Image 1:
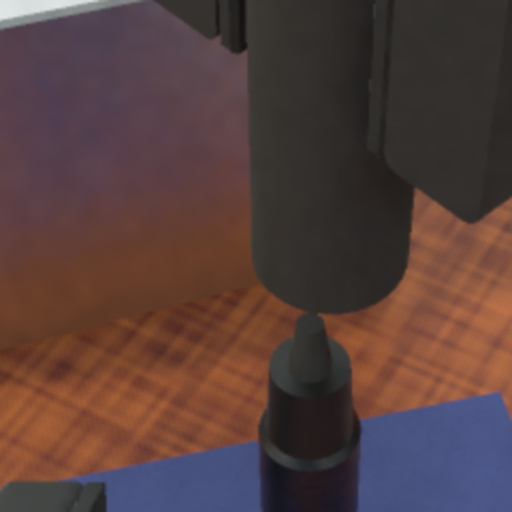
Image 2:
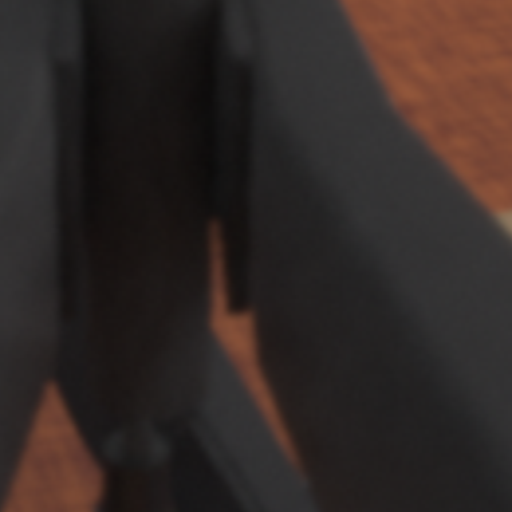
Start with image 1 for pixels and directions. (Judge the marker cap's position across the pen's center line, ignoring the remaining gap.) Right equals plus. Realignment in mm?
-1.4 mm
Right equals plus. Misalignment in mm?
1.4 mm
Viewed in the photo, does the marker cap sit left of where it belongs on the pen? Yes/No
No
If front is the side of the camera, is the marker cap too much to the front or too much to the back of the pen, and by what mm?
Too much to the back, 2.6 mm.
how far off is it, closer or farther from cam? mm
farther, 2.6 mm
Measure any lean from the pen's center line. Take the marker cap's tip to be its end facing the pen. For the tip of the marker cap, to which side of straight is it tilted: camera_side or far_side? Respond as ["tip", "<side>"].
["tip", "far_side"]
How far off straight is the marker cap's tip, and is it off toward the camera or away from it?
3°, away from the camera
